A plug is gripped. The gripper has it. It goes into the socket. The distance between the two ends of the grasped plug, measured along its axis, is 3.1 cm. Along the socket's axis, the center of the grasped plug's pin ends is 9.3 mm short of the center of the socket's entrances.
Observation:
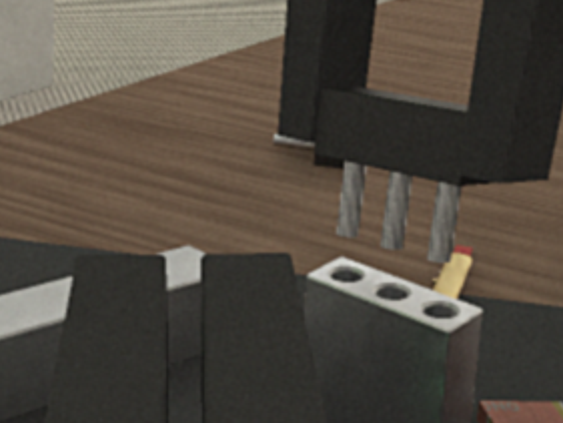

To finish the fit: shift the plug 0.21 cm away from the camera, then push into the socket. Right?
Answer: Not yet. That move goes the wrong way. Tilt the plug's tail end 4° left and 14° towards the camera, pivoting on its leading end. Twist it 3° counterclockwise, as seen from its tail end. Shift the plug 0.21 cm towards the camera. Then slide it straight in.
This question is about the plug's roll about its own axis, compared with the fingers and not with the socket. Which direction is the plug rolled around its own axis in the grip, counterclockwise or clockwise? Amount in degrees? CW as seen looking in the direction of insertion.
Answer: 0°
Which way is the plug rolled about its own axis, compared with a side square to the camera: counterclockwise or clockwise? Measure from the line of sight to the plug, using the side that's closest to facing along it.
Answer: Clockwise
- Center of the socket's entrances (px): (392, 291)
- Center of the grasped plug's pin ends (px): (391, 247)
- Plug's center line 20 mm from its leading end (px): (404, 152)
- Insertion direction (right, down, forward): [0.01, 0.91, 0.42]
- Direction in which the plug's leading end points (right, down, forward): [-0.09, 0.97, 0.21]
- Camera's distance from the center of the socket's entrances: 27.1 cm
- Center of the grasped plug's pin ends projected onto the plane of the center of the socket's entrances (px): (389, 286)
